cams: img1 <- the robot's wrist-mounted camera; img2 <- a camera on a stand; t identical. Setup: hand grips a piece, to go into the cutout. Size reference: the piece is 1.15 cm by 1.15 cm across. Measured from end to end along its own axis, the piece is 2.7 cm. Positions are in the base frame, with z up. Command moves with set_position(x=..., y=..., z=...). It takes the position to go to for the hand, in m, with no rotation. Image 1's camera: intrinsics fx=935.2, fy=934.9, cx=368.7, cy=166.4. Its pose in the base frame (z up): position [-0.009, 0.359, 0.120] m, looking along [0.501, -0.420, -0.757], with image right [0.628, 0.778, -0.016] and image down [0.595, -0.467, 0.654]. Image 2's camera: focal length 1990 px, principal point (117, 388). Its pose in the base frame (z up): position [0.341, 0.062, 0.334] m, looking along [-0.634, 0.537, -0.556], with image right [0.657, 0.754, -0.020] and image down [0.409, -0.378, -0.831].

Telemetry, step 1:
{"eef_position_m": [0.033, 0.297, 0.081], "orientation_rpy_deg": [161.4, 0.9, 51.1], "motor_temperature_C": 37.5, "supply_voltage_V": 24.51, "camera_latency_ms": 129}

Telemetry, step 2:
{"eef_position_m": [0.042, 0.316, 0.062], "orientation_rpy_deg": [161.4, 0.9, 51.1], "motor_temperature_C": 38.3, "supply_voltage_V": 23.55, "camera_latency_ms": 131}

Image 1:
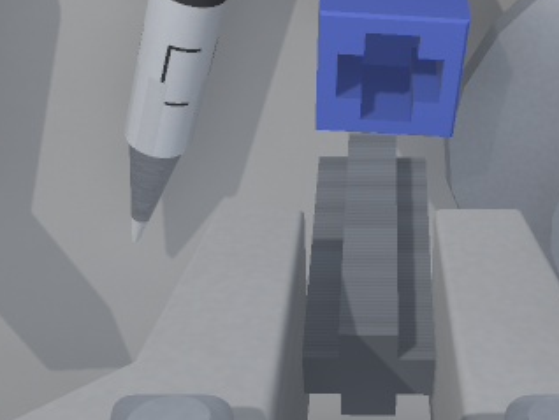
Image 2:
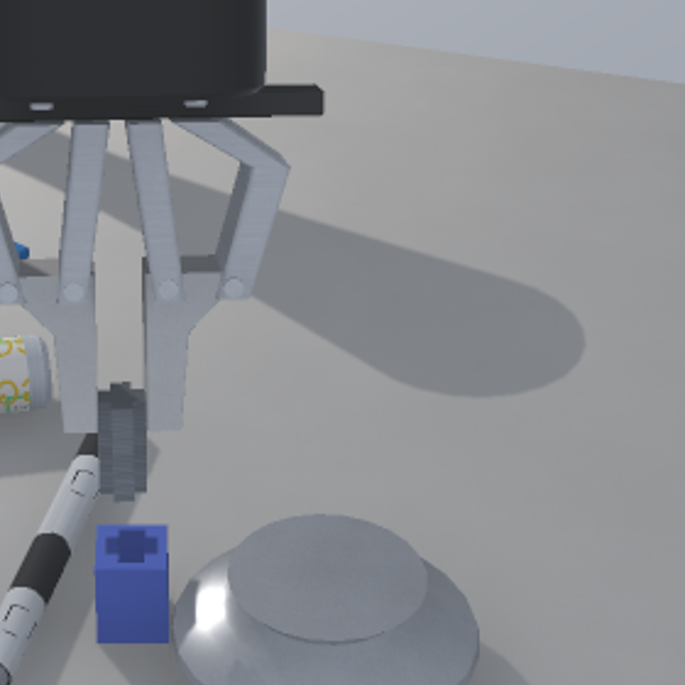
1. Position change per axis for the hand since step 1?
[0.009, 0.019, -0.019]
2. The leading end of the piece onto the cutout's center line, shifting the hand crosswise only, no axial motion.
set_position(x=0.043, y=0.317, z=0.062)
